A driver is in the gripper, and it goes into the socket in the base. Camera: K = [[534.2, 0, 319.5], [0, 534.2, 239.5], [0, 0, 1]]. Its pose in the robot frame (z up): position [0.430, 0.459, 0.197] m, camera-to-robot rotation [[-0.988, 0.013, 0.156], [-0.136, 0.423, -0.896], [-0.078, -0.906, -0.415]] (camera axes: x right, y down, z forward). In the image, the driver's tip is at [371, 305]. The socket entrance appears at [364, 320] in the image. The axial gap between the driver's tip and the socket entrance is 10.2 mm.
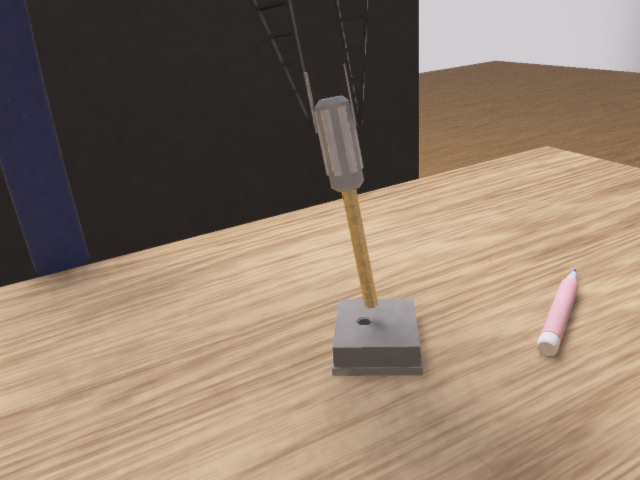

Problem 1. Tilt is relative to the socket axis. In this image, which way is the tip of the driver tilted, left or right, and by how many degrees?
Right, 8 degrees
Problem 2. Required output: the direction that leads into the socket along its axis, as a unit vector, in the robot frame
[0.00, 0.08, -1.00]
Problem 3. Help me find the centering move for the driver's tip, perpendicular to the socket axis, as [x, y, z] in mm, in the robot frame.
[4.7, -0.1, 0.0]
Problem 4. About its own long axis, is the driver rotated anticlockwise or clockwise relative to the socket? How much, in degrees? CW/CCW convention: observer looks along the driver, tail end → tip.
Unclear from this view: somewhere between 19° clockwise and 15° anticlockwise. I'd look again from closer, or from another side.
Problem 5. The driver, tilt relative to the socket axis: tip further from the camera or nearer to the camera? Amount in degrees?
nearer, 3°
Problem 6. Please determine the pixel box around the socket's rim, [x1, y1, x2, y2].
[357, 317, 371, 324]
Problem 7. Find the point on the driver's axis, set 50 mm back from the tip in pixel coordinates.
[356, 227]
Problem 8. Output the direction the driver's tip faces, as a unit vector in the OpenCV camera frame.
[0.20, 0.94, 0.28]
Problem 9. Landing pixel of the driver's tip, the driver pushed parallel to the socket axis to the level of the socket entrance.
[372, 321]
